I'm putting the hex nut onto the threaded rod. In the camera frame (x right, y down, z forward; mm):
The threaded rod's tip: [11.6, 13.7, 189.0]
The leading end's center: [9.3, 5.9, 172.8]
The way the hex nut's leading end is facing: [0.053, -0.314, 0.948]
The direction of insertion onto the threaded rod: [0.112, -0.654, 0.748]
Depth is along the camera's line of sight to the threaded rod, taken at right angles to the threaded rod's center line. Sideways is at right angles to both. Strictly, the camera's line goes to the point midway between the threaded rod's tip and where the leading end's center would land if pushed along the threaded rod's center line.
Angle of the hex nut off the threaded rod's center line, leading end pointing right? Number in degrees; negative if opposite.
-2.2

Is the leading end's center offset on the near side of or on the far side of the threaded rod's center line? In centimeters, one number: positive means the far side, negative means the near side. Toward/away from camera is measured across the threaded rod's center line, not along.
-1.65

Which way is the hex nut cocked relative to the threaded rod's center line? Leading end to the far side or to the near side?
Far side

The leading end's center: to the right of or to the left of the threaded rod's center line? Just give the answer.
Left
